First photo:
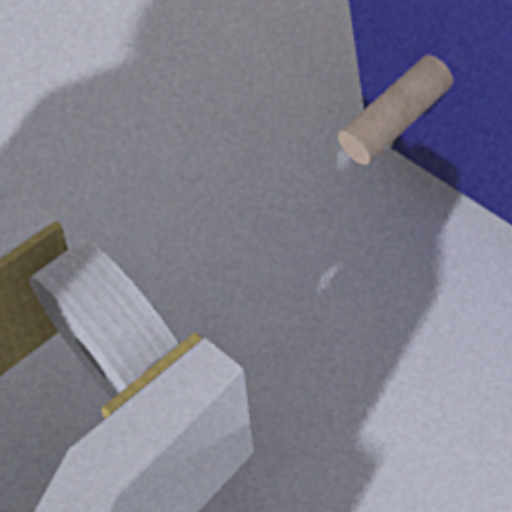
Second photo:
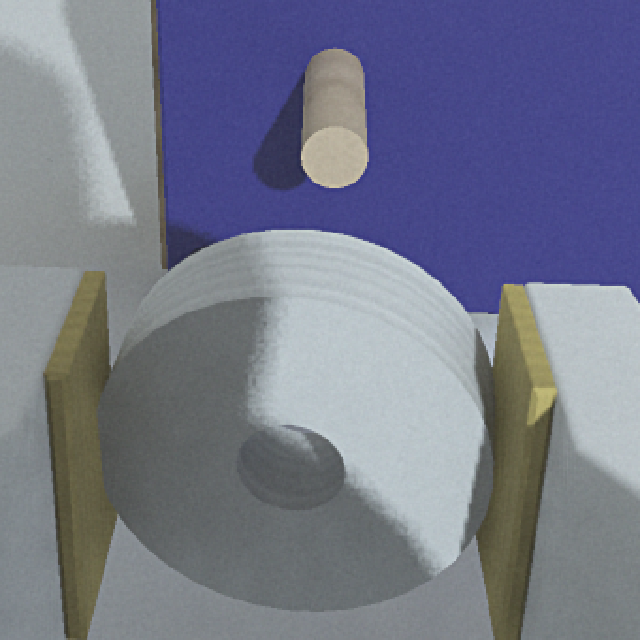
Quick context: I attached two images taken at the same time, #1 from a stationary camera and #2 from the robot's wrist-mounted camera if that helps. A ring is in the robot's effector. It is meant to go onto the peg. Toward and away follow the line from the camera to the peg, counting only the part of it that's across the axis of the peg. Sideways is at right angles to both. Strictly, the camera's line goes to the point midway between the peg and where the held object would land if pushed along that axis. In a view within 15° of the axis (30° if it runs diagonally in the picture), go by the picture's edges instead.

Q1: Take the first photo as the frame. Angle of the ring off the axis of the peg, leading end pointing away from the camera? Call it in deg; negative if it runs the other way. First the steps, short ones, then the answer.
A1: Leading end at (142, 317)
10 mm back along its center line: (83, 362)
If it were straight, that would be at (88, 366)
The difference has a component of 0.8 px further from the camera
At about 1.27 px/mm, that's 0.8 / 1.27 = 0.6 mm
Its rear end leans asin(0.6 / 10) = 3° that way, so its leading end points nearer to the camera
Answer: -3
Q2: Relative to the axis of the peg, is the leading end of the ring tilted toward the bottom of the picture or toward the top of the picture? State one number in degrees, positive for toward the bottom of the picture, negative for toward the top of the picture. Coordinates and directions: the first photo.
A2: 5
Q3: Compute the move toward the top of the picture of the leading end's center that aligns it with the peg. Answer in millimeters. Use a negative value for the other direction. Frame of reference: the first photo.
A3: -2.5
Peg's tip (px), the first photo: (353, 148)
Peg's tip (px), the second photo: (334, 157)
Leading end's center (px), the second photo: (306, 392)
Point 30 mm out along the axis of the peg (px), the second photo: (335, 321)
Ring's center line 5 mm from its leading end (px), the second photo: (297, 434)
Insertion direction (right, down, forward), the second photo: [0.02, -0.62, 0.78]
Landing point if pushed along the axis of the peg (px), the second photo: (313, 145)
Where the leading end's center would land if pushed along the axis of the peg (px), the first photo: (342, 136)
